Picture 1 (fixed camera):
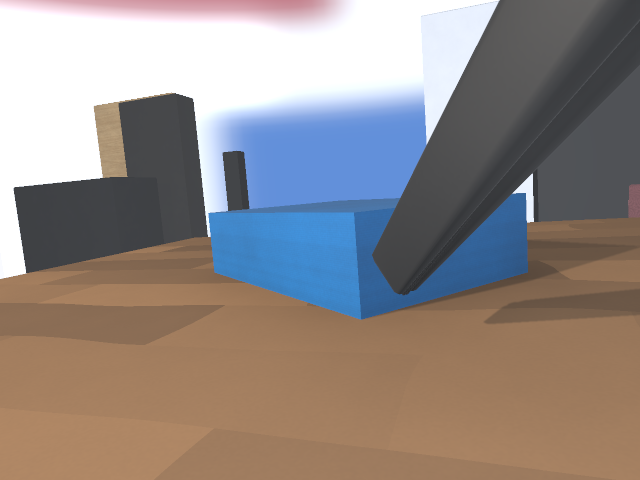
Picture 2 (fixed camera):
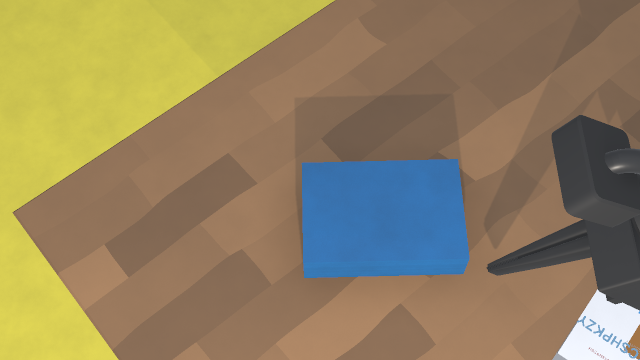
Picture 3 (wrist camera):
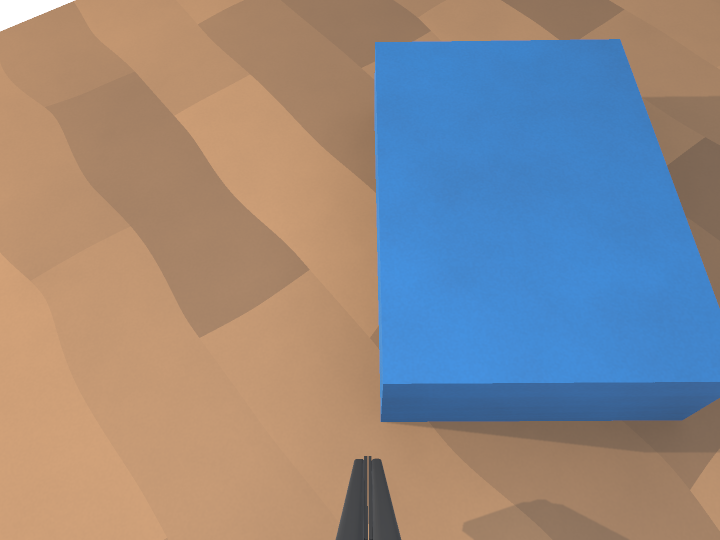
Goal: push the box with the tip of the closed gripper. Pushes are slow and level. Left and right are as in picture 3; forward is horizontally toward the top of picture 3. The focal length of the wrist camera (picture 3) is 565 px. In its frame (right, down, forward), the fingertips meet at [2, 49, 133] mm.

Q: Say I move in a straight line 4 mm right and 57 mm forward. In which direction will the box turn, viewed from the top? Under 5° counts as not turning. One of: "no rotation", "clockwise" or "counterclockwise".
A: clockwise

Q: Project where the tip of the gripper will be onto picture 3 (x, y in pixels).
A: [380, 269]

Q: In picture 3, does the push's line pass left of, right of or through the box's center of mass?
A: Left of it
